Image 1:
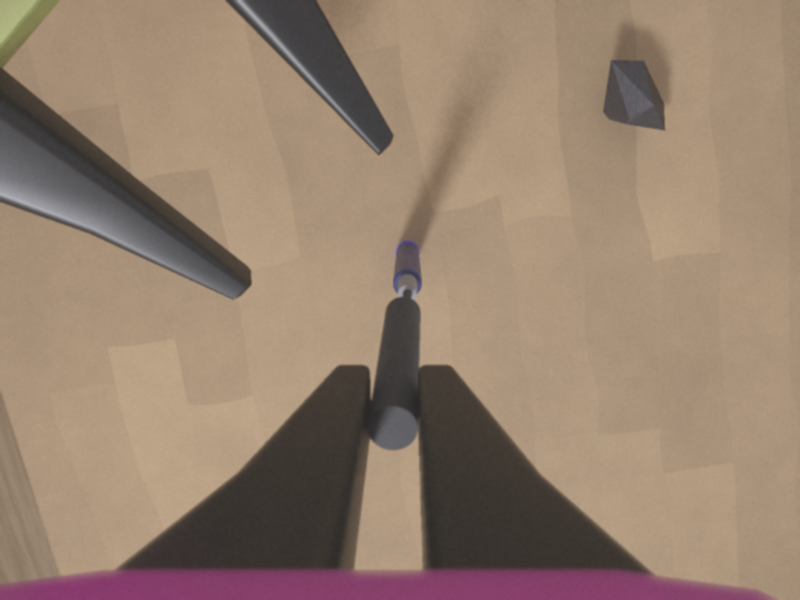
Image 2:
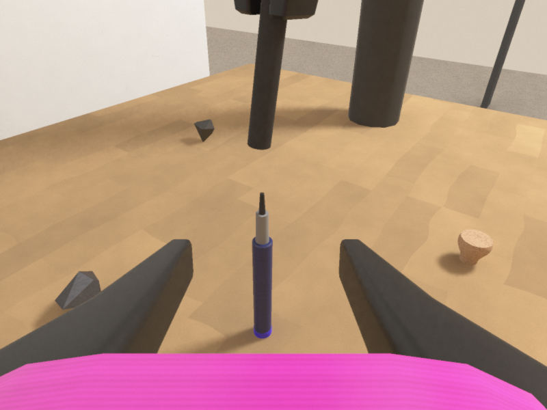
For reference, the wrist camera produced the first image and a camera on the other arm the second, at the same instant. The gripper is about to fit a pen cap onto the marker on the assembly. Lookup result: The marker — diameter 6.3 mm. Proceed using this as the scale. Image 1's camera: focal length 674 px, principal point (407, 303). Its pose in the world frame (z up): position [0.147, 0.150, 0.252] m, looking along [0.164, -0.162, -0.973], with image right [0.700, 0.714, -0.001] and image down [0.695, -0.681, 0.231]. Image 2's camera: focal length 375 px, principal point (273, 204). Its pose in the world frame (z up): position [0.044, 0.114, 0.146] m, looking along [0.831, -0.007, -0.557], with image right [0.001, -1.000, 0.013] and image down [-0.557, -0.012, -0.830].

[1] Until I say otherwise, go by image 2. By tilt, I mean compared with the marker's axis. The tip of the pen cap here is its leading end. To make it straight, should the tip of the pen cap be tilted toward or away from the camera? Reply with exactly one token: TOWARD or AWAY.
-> AWAY

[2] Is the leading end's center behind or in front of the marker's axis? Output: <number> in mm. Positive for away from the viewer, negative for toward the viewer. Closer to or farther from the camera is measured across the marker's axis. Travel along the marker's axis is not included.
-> -2

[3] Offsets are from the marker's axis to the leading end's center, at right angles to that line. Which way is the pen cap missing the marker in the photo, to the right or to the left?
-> It's missing it to the left.

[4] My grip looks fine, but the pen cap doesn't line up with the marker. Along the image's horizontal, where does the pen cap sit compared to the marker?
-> To the left of it.

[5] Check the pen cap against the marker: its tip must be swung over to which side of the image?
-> Right

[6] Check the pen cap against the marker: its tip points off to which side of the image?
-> Left

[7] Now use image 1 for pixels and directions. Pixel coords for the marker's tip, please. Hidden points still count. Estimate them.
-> (407, 301)

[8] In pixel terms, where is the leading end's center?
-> (403, 312)

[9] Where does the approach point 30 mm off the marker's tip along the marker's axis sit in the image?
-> (407, 329)

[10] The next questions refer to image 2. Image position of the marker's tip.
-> (262, 193)

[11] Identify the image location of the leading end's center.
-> (258, 145)

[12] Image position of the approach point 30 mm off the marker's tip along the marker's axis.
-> (261, 126)

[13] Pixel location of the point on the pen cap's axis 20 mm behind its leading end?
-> (264, 93)

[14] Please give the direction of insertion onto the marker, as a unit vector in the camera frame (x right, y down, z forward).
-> [-0.01, 0.83, 0.56]

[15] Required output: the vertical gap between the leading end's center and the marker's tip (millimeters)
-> 23

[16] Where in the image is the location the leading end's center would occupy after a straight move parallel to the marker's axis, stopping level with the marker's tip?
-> (259, 196)

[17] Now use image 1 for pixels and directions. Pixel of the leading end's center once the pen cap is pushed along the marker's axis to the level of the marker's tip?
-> (403, 293)

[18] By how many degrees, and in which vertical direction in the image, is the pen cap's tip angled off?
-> 7.7° up

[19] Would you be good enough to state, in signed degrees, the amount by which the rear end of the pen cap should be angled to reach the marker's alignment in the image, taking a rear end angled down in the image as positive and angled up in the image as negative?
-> -7.7°

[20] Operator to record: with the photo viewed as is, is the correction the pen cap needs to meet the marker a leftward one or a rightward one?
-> Rightward
